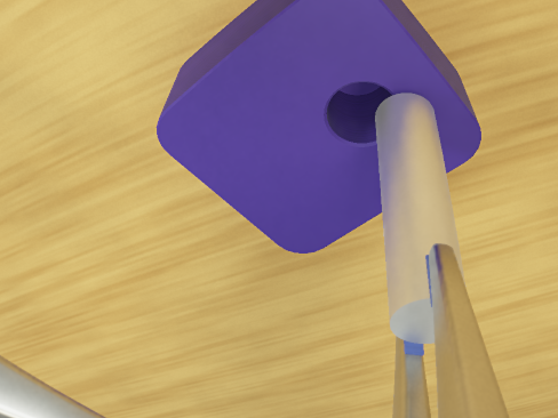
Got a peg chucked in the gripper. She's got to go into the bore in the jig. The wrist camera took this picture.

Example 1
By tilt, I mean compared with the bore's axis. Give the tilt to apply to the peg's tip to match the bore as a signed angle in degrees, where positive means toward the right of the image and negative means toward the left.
-2°
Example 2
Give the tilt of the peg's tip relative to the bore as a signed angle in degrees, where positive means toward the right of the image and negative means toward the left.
+2°
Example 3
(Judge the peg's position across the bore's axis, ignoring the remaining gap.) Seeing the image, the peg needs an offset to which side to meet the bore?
The left
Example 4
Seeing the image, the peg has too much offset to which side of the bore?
The right
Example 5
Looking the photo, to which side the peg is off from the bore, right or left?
Right
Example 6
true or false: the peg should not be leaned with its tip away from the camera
false
